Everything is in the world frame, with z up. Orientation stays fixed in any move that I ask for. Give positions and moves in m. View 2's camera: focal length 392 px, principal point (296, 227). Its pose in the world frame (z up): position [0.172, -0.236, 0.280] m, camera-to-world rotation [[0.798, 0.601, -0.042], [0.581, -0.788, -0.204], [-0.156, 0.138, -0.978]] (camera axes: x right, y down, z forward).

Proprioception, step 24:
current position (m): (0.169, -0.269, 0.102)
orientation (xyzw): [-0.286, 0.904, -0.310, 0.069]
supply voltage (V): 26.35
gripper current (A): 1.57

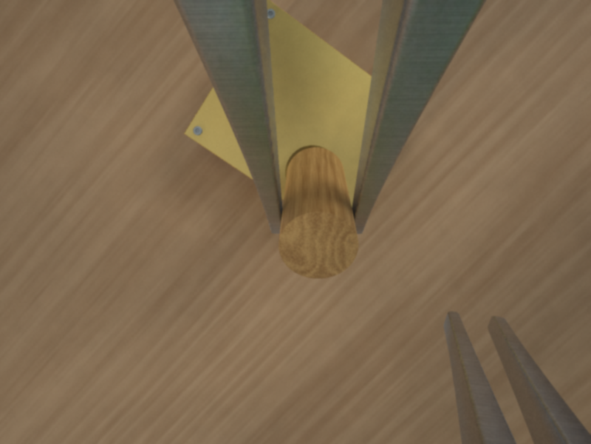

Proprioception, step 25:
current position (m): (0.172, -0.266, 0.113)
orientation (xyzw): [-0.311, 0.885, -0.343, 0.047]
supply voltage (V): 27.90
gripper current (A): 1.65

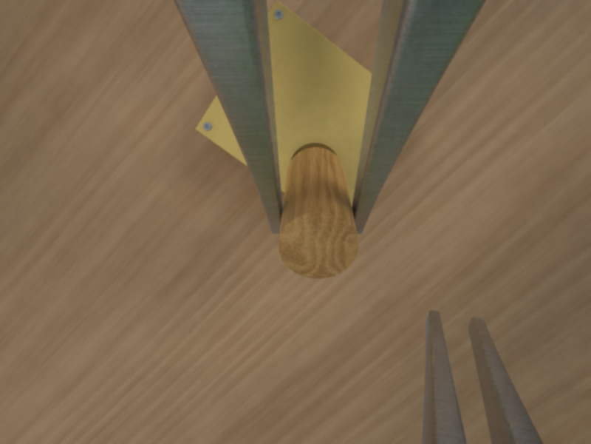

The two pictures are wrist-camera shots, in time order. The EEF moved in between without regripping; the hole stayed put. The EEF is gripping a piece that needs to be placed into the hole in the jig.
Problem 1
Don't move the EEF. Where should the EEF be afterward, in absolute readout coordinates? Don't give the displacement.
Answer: (0.172, -0.266, 0.113)
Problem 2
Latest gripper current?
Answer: 1.65 A
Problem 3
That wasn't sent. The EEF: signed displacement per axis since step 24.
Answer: (0.003, 0.003, 0.011)
